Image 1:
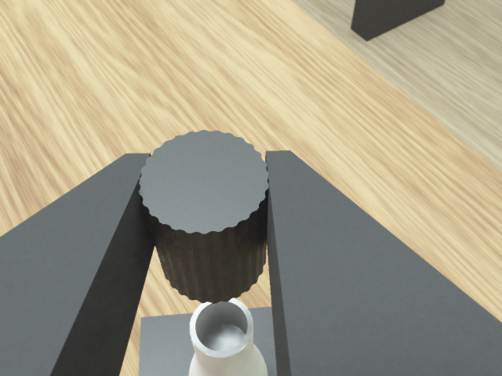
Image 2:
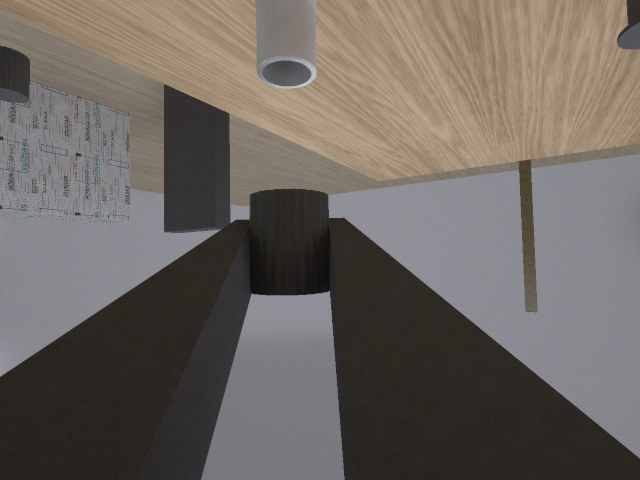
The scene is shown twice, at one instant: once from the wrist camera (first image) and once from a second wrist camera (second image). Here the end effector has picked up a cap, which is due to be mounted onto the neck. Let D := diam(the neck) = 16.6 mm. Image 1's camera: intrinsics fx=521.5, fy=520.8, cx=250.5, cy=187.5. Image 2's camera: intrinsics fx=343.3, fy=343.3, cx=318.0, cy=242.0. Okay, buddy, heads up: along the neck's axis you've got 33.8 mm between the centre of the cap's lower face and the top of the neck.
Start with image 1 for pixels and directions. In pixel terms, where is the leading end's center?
x=213, y=254
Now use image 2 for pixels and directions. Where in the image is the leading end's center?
x=289, y=196
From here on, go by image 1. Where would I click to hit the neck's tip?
x=221, y=325
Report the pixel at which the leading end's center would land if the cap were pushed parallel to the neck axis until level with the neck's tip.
x=221, y=317
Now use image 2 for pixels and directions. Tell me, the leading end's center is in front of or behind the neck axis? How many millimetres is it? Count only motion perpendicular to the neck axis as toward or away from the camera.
2 mm behind
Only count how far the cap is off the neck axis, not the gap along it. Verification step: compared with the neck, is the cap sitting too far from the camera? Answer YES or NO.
YES
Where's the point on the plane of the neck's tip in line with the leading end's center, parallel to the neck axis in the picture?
x=287, y=78
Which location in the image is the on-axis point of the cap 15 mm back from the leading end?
x=290, y=250
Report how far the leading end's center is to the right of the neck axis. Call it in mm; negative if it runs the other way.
0
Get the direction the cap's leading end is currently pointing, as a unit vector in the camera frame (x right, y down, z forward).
[-0.02, -1.00, 0.04]
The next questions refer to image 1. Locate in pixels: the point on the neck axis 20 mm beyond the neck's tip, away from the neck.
x=217, y=292
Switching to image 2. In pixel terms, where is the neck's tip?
x=287, y=74
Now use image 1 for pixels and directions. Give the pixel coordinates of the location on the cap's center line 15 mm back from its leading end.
x=208, y=215
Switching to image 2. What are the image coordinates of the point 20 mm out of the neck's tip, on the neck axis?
x=288, y=145
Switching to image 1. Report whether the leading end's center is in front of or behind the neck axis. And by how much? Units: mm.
2 mm behind
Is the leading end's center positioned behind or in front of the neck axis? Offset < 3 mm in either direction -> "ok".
ok
